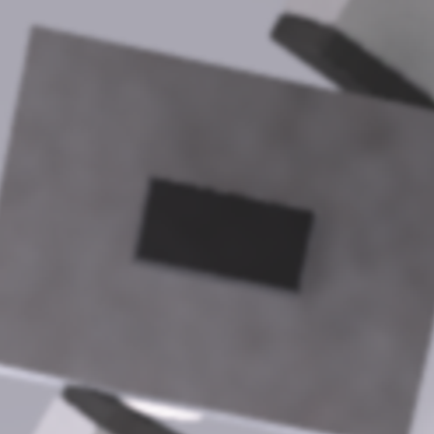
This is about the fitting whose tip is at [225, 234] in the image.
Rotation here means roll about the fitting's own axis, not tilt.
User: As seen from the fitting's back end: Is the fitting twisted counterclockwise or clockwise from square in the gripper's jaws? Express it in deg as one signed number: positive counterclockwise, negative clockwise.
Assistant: -19

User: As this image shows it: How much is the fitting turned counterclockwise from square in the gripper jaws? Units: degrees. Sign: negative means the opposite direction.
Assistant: 19

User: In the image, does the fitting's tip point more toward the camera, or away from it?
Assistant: Toward

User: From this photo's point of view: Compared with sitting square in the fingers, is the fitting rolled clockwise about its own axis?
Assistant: No

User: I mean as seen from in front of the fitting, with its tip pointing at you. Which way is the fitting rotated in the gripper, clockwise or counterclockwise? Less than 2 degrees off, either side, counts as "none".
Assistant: Counterclockwise
